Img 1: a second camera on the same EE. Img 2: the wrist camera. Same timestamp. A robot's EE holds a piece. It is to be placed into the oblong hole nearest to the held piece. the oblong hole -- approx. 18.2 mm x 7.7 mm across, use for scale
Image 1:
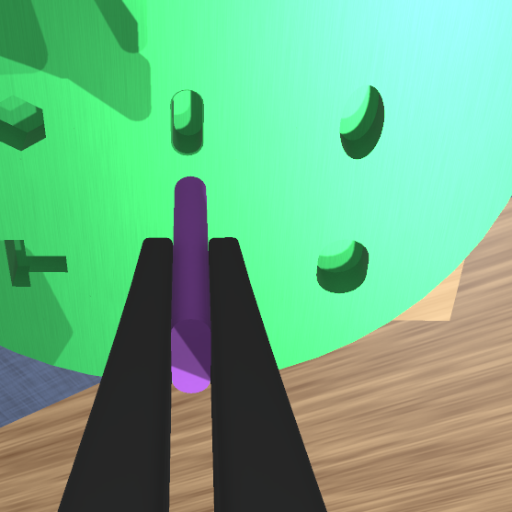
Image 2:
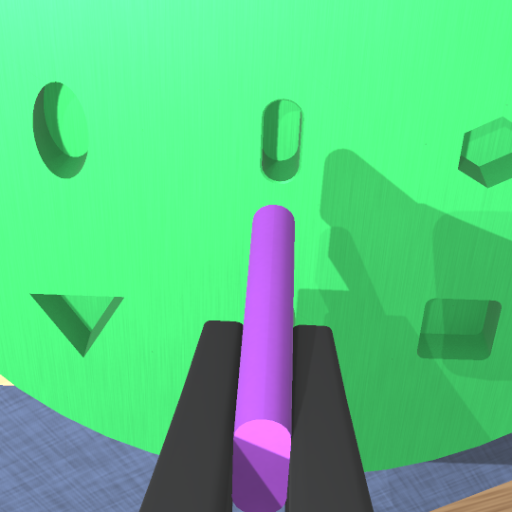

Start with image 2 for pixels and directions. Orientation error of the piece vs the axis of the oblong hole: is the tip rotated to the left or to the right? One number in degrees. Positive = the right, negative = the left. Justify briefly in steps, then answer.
Tip at (272, 249)
30 mm back along its center line: (265, 372)
If it were straight, that would be at (271, 367)
The difference has a component of 5.5 px to the left
At about 7.25 px/mm, that's 5.5 / 7.25 = 0.8 mm
Its back end leans asin(0.8 / 30) = 2° that way, so its tip points to the right
=> 2
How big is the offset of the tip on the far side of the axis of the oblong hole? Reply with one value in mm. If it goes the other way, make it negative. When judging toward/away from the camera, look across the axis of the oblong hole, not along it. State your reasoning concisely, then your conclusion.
Image 2: tip at (272, 249), oblong hole at (281, 142)
Image 1: tip at (190, 210), oblong hole at (187, 123)
Let g be the gap along the axis, d the offset away from image 2's camera, and s the offset to the right in image 2
s ≈ -1.7 mm
In image 2 it looks 17.5 mm out along the axis: 0.44 g + 0.9 d + 0.01 s = 17.5
In image 1 it looks 18.8 mm out along the axis: 0.48 g - 0.87 d + 0.08 s = 18.8
Solving: g = 39.6 mm, d = 0.1 mm
=> 0.1
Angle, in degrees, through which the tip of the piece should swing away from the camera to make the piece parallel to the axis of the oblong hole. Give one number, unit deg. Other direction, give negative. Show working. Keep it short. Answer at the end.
Tip at (272, 249)
30 mm back along its center line: (265, 372)
If it were straight, that would be at (271, 367)
The difference has a component of 5.7 px further from the camera
At about 5.52 px/mm, that's 5.7 / 5.52 = 1.0 mm
Its back end leans asin(1.0 / 30) = 2° that way, so its tip points nearer to the camera
=> 2
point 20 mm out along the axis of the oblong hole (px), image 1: (185, 164)
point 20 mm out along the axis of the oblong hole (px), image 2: (282, 190)
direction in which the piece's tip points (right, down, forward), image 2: [-0.01, -0.59, 0.81]
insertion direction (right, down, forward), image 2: [-0.03, -0.57, 0.82]
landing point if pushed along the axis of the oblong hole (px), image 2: (273, 143)
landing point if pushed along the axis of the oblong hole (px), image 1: (193, 122)
